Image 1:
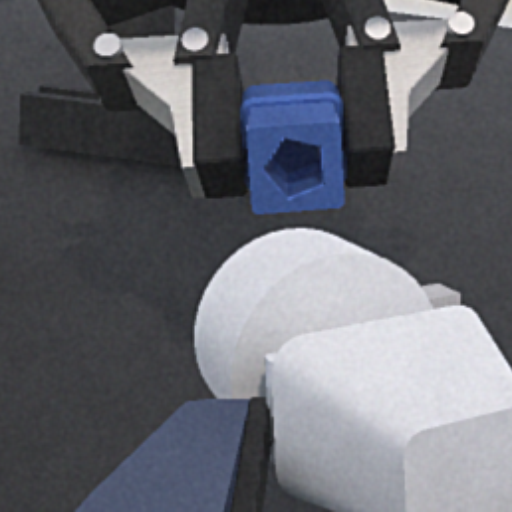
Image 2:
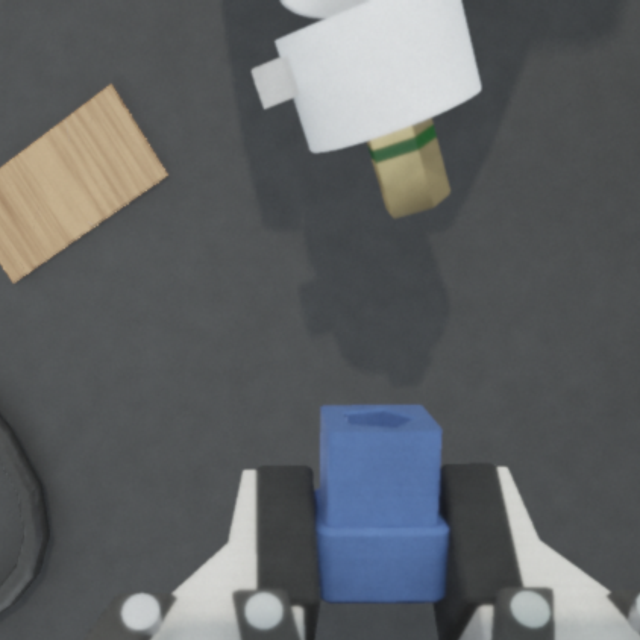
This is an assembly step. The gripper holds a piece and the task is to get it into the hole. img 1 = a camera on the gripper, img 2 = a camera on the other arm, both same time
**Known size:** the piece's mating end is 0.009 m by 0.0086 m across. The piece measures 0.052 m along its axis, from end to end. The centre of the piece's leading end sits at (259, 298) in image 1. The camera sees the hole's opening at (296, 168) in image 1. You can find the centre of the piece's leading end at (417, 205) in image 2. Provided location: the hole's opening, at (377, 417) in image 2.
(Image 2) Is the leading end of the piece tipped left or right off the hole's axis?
Right
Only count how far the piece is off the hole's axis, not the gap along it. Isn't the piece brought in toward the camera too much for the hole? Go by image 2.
No
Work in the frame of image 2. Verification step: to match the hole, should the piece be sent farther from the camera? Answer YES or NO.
NO
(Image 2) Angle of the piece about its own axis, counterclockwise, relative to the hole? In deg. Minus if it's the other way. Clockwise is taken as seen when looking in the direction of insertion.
-3
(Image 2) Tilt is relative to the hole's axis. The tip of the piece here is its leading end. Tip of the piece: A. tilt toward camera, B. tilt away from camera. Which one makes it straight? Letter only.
A
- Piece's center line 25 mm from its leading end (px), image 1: (336, 359)
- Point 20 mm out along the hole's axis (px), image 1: (299, 215)
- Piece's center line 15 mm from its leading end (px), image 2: (386, 96)
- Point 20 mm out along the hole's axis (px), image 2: (381, 270)
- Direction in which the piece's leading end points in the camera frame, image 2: [0.35, 0.85, 0.38]
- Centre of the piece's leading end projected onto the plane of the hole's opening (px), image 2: (409, 403)
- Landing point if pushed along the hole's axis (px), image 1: (262, 216)
